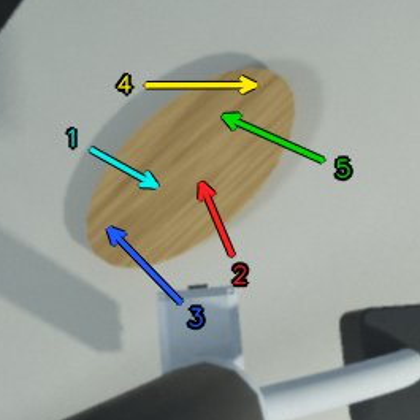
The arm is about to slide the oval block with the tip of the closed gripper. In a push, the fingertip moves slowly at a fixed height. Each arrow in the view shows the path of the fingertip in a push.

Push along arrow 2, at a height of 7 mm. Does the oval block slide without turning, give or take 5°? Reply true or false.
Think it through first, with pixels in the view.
The push goes from (231, 254) to (201, 184).
In the view, it goes mostly up.
The center of mass is at (192, 166).
The push's line passes through the center of mass.
Pushing up, through the center of mass, slides it with almost no turn.
Answer: true
